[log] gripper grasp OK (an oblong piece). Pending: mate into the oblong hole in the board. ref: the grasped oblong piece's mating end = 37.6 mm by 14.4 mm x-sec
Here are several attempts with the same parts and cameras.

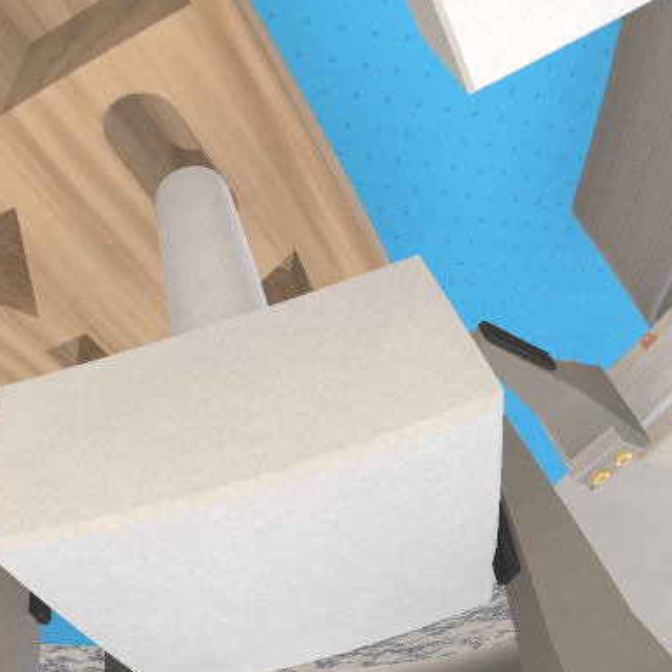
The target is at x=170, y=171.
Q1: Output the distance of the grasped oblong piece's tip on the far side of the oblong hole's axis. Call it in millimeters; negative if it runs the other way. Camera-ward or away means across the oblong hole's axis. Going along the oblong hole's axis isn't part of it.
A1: 11.4
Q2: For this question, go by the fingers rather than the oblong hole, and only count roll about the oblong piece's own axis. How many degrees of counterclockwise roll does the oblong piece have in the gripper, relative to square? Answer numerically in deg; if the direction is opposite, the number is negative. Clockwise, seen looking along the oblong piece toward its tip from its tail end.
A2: 15.5
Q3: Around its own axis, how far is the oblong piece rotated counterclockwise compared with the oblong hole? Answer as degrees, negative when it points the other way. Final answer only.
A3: -12.6
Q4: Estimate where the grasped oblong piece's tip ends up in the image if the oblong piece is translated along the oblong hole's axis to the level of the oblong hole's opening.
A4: x=206, y=213

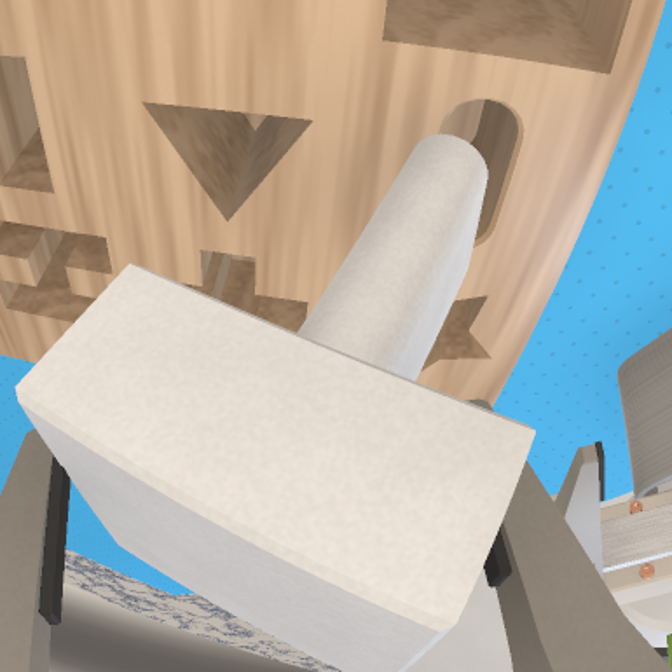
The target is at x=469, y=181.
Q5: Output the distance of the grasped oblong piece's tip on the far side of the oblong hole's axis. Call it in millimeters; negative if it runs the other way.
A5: -1.9
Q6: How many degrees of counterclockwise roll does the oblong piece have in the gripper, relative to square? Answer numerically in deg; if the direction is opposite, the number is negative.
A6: 6.6
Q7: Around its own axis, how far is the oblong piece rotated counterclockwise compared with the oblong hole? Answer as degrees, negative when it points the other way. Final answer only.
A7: 4.5
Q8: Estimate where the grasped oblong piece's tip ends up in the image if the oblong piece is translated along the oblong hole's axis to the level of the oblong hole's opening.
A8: x=441, y=176

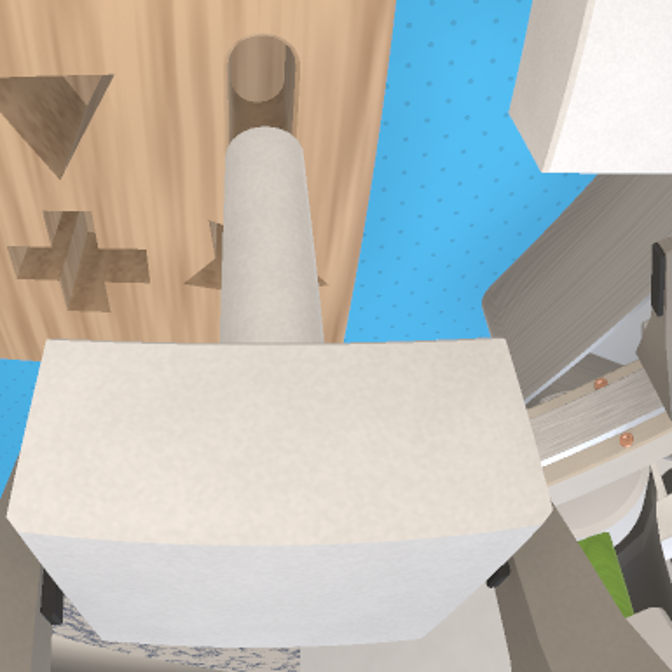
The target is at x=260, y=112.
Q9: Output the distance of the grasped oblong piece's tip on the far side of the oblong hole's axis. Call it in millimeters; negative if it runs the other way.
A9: 2.2
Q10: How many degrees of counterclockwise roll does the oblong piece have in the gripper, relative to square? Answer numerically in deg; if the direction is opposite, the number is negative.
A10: 0.1
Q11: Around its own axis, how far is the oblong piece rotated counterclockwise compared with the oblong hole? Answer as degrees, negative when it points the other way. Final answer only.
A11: 0.0
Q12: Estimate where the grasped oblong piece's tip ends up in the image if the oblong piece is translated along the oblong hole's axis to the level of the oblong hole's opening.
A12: x=260, y=120

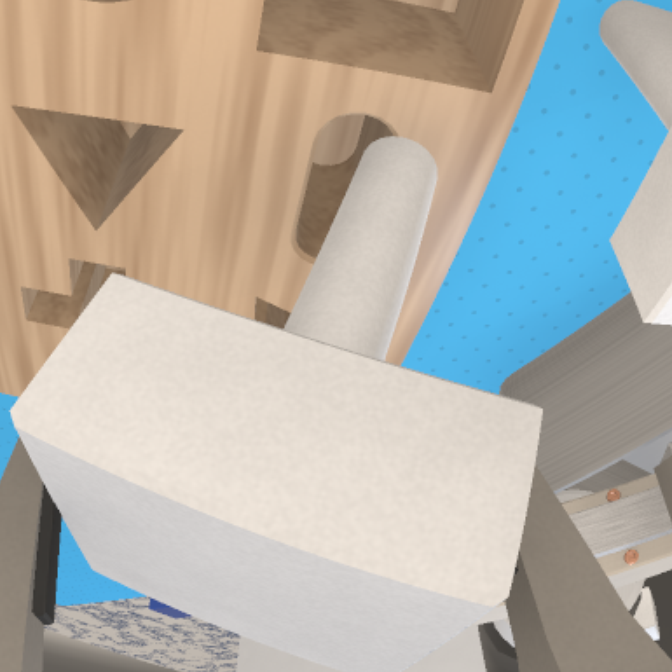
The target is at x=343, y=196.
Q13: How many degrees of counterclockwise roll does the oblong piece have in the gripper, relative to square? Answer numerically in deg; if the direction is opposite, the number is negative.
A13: -0.4
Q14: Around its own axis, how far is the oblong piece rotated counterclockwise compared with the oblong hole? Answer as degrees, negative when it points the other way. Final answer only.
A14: 6.3
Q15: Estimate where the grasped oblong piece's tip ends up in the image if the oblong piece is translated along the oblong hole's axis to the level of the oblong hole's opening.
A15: x=388, y=196

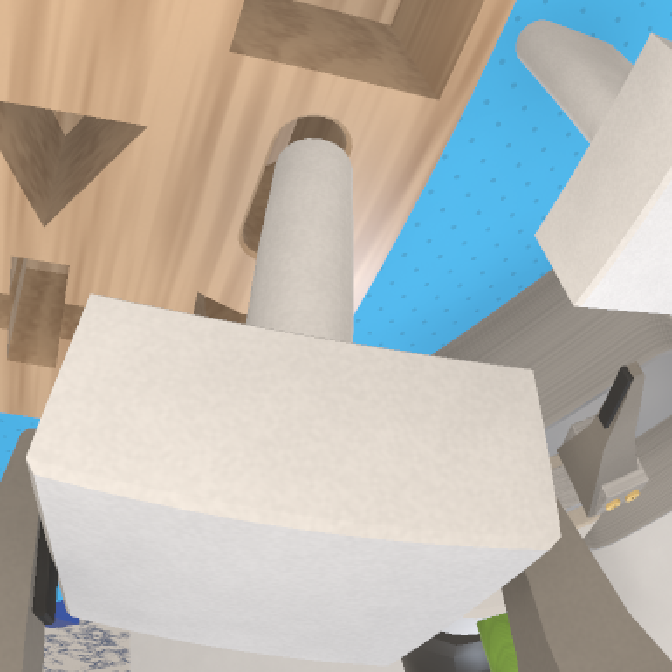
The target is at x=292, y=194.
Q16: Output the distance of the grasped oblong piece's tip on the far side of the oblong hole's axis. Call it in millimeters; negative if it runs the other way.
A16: -2.0
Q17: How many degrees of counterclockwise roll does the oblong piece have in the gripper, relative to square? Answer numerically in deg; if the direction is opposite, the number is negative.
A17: -7.7
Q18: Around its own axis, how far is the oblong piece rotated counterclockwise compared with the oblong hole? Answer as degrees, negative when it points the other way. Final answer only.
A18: 7.9
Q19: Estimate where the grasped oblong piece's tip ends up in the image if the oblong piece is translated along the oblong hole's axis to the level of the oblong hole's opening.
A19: x=295, y=186

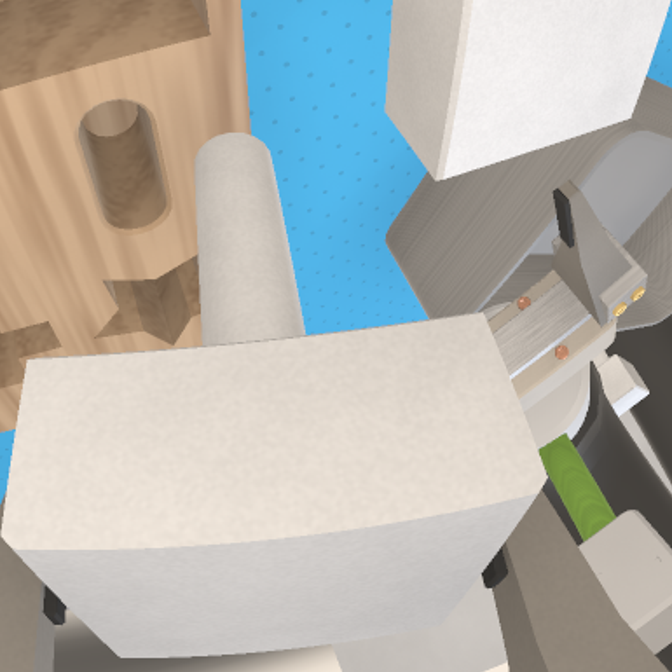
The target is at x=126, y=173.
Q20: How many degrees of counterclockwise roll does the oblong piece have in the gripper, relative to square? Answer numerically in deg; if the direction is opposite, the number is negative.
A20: 4.0
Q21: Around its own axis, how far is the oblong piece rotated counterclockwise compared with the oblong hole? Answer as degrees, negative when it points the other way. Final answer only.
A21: -1.6
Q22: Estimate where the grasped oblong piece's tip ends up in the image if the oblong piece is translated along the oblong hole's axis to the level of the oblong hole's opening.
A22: x=211, y=149

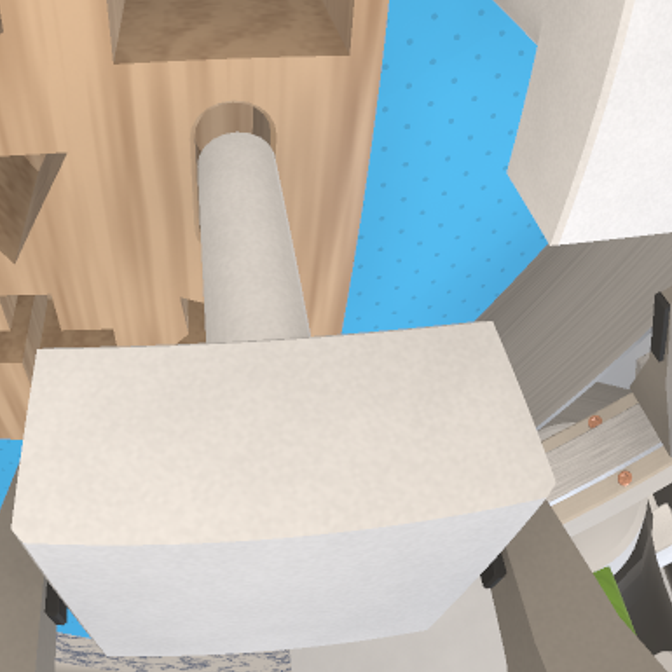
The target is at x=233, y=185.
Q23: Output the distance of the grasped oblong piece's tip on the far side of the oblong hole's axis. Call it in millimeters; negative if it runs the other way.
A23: 0.0
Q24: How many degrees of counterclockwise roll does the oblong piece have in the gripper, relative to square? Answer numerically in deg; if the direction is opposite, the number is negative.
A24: 0.0
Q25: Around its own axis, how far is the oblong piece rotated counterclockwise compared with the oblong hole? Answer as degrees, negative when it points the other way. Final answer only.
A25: 0.0
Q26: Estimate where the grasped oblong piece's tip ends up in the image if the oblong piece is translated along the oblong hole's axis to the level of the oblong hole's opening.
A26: x=233, y=185

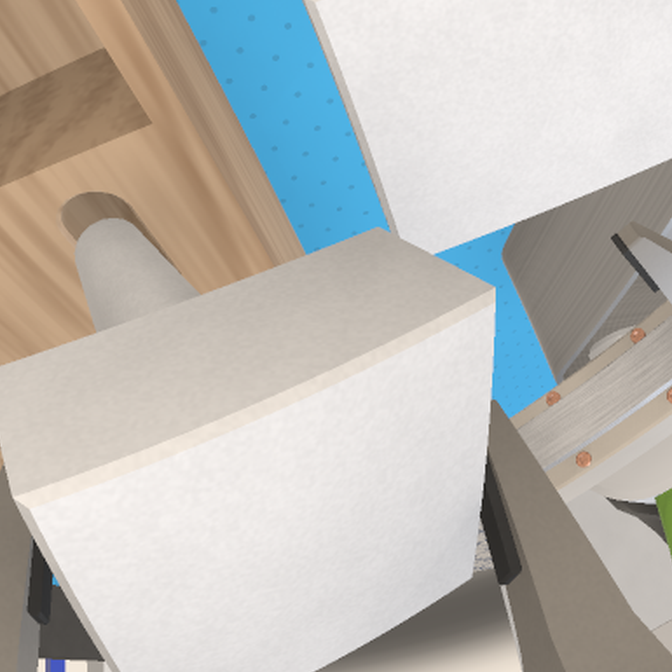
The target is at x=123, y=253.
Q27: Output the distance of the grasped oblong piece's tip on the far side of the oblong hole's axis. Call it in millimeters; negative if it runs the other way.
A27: 0.1
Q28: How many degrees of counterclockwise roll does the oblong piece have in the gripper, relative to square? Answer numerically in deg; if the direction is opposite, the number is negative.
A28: 8.7
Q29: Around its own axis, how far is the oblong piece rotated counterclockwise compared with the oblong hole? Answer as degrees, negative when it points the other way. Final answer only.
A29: -18.7
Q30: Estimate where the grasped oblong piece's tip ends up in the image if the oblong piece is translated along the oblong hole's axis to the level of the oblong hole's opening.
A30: x=122, y=254
